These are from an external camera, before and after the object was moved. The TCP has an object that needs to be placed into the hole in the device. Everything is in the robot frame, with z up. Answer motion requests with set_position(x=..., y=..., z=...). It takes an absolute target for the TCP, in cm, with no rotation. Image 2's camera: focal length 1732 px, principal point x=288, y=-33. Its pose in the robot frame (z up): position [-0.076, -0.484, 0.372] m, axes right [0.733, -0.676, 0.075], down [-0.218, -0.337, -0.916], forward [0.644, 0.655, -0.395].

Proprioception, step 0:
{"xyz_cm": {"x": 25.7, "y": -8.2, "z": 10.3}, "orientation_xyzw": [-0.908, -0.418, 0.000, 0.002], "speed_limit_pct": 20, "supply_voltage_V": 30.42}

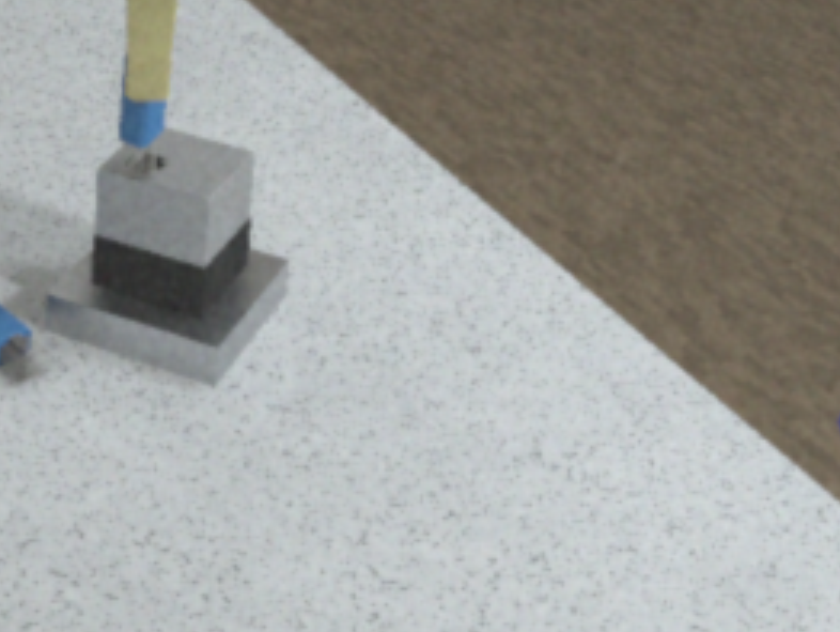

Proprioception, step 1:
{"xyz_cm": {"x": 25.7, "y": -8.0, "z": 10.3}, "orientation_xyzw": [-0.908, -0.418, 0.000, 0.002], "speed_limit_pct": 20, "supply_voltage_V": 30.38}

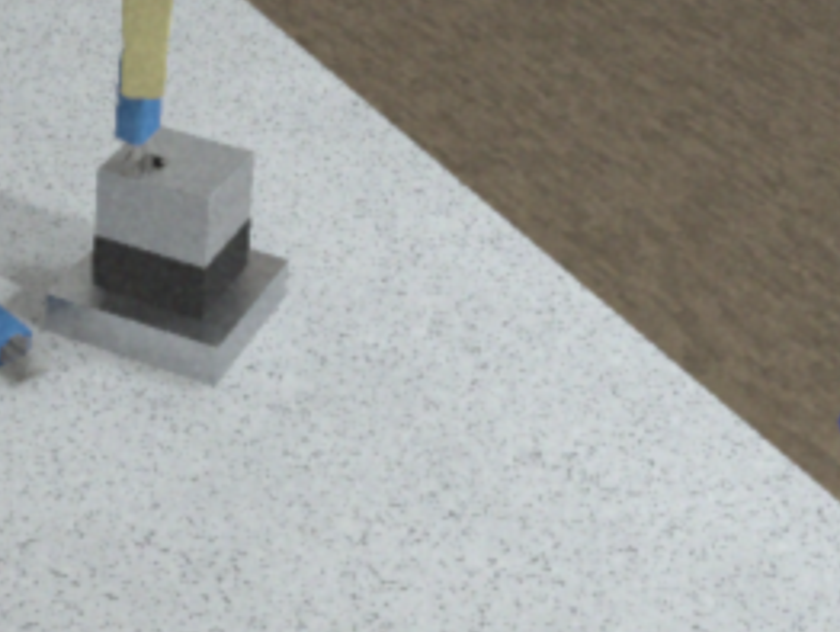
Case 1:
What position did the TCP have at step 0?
{"x": 25.7, "y": -8.2, "z": 10.3}
